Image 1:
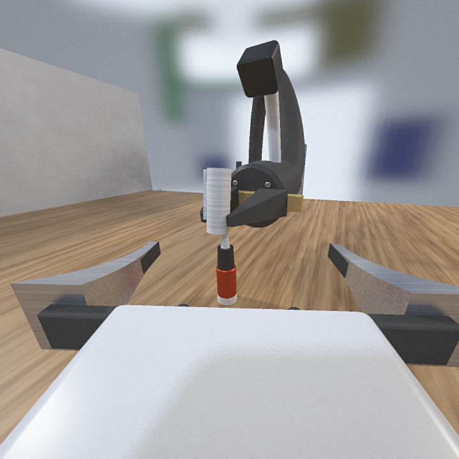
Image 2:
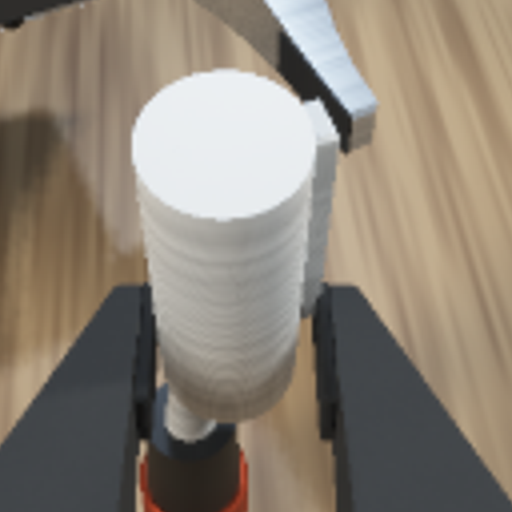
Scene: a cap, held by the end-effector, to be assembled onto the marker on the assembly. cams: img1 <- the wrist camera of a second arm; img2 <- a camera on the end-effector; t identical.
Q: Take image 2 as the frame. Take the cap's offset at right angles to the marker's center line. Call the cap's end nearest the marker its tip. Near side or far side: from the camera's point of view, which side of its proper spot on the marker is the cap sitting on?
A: Far side
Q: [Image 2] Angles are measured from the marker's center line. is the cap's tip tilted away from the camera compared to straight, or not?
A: yes
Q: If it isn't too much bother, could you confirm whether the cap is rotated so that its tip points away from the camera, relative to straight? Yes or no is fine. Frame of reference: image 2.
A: Yes
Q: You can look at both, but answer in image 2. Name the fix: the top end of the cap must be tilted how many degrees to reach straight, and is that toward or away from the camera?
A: 6 degrees away from the camera
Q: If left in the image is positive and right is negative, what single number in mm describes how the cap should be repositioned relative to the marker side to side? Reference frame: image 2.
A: +5.2 mm
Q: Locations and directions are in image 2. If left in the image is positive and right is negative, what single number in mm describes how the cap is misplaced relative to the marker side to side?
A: -5.2 mm
